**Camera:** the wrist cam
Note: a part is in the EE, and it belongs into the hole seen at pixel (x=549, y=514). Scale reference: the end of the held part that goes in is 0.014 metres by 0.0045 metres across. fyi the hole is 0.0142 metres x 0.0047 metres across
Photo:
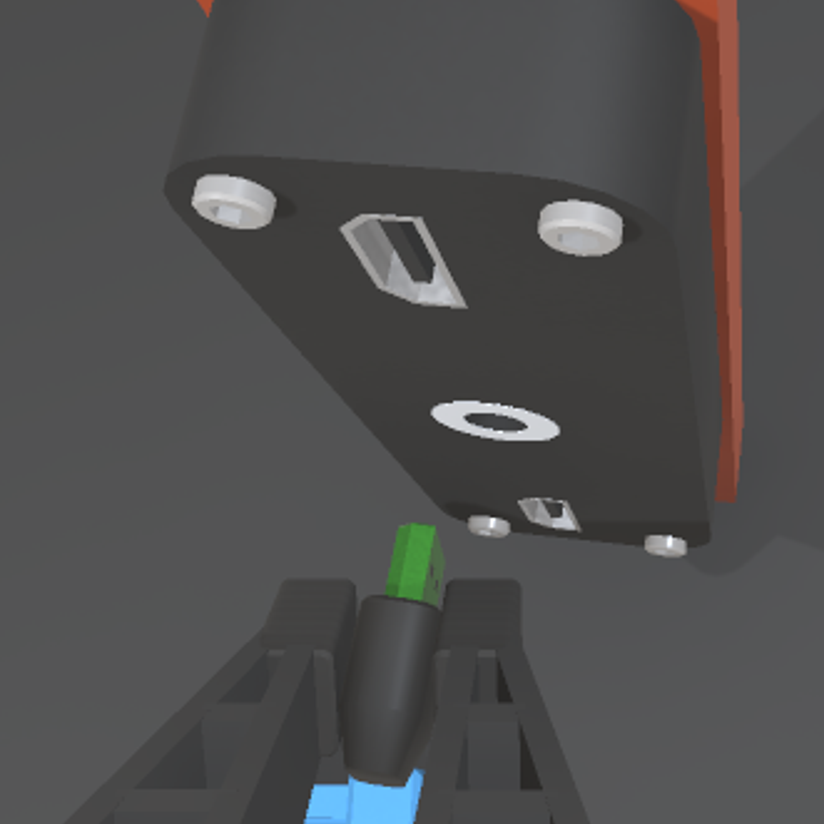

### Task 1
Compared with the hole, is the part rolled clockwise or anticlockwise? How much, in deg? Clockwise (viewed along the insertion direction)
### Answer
Clockwise, 6 degrees
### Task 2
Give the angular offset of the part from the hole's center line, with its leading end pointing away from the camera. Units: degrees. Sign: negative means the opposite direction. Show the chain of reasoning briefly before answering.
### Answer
If it were straight, the part would be seen about 80° from end-on
It's seen about 74° from end-on
Its tail end leans 80 - 74 = 6° nearer to the camera, so its leading end points further from the camera
Answer: 6
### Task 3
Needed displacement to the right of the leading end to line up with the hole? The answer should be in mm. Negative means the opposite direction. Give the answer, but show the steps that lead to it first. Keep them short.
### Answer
Leading end at [422, 540], hole at [549, 514]
Gap along the axis ≈ 4.5 mm
Pushed straight in, it lands at [428, 503]
Its miss has a component of 120.9 px to the left
Scale that way ≈ 8.5 px/mm
Offset = 120.9 / 8.5 = 14.2 mm
Answer: 14.2
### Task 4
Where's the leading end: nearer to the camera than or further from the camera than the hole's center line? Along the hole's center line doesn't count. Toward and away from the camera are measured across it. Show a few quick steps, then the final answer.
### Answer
Leading end at [422, 540], hole at [549, 514]
Gap along the axis ≈ 4.5 mm
Pushed straight in, it lands at [428, 503]
Its miss has a component of 7.5 px further from the camera
Scale that way ≈ 1.72 px/mm
Offset = 7.5 / 1.72 = 4.4 mm
Answer: Further
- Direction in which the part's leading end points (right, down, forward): [0.14, -0.88, 0.46]
